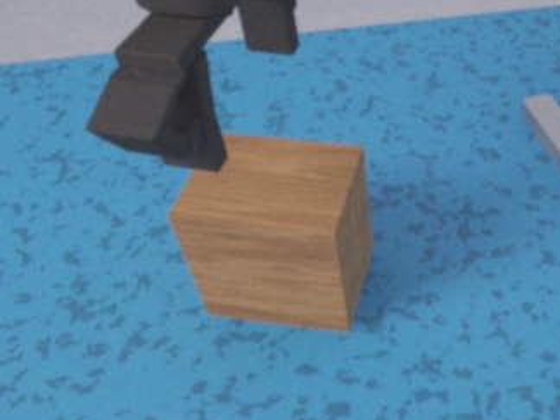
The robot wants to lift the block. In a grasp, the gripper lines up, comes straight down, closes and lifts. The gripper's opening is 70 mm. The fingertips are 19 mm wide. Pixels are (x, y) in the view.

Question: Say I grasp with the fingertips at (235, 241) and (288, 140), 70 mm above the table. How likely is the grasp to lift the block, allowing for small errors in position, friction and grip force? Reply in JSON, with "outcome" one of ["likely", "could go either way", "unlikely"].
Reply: {"outcome": "could go either way"}
